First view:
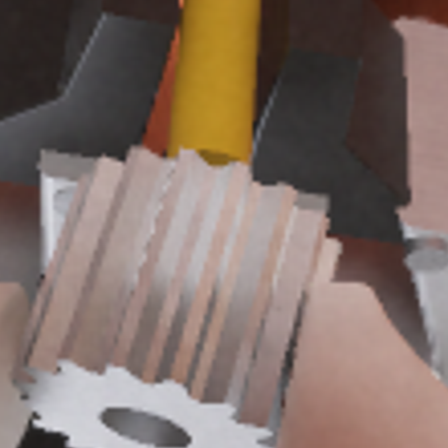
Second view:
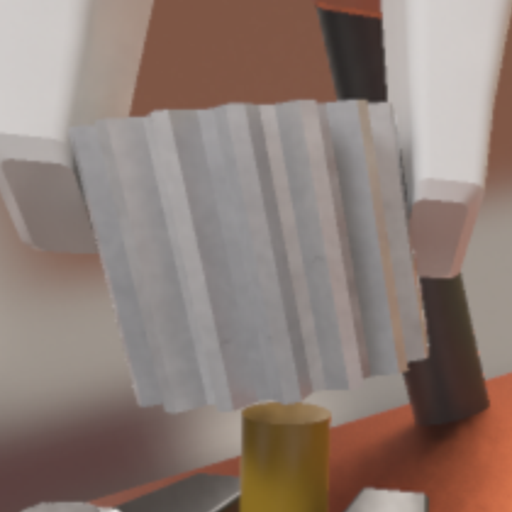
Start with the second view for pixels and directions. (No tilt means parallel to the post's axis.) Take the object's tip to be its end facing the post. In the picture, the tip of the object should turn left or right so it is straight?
left

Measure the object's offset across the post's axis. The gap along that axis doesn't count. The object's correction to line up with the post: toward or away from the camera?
Away
